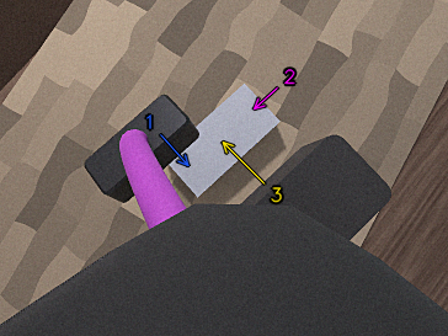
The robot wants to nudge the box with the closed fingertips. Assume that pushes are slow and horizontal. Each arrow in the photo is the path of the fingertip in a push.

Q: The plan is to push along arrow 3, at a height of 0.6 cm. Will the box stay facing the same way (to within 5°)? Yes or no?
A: Yes
